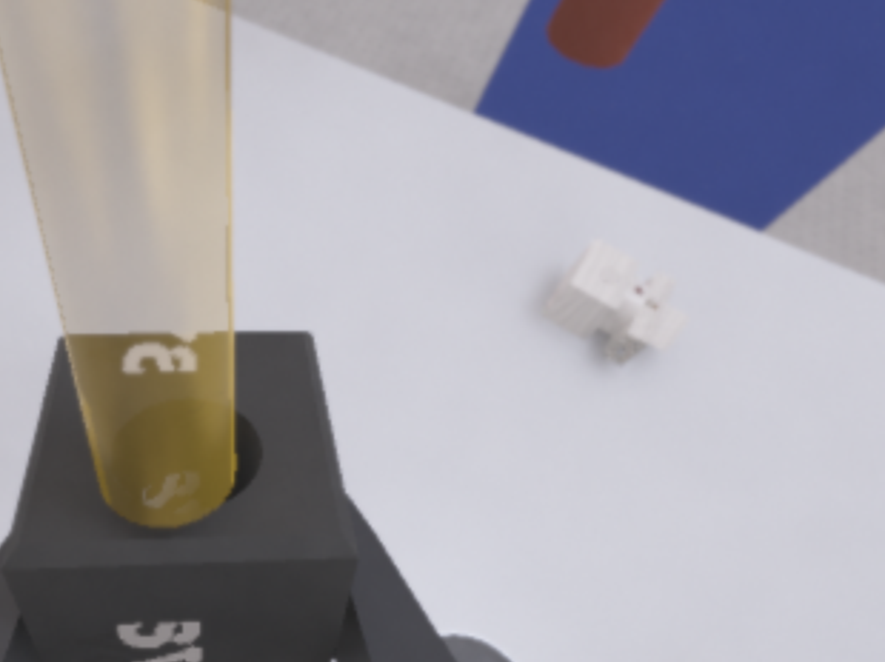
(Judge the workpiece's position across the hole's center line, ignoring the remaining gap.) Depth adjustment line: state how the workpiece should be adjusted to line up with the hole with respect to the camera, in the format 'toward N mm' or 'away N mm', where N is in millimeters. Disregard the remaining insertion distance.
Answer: away 5 mm
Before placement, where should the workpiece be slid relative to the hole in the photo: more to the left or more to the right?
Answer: It should be slid more to the right.
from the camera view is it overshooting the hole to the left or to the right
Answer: to the left
